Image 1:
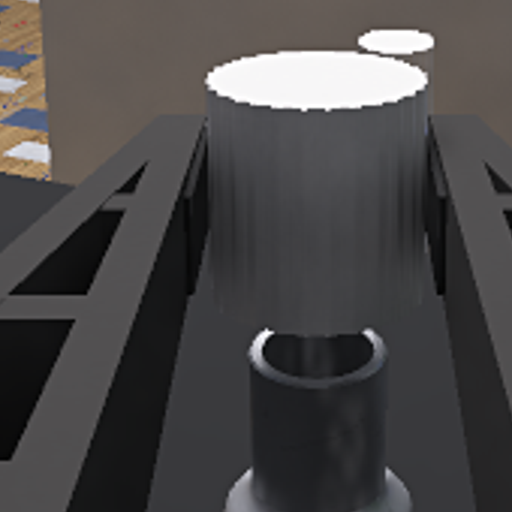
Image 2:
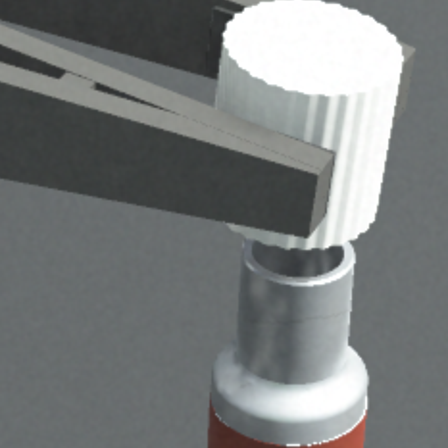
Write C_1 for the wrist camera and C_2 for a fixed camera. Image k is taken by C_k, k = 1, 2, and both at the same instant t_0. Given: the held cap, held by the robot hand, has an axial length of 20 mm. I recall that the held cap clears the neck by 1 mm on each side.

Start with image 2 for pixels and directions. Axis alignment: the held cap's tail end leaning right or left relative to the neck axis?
right

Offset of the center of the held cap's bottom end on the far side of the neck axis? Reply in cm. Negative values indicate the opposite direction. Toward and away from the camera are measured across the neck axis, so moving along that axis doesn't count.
+0.04

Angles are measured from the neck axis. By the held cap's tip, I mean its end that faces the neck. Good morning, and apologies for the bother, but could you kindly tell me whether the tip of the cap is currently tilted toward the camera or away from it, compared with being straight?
Away

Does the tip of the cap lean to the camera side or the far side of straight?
It leans to the far side, by 1.7°.
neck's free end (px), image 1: [317, 349]
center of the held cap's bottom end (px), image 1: [317, 291]
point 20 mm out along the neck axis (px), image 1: [316, 149]
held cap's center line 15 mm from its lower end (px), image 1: [317, 132]
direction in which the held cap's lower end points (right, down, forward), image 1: [0.00, 0.97, 0.23]
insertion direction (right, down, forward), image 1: [0.00, 0.95, 0.31]
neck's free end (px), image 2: [298, 251]
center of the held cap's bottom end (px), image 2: [290, 198]
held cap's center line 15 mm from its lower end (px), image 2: [307, 84]
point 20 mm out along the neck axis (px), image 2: [308, 98]
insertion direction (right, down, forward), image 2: [-0.07, 0.84, 0.54]
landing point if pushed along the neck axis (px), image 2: [287, 248]
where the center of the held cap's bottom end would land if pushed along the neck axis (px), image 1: [317, 356]
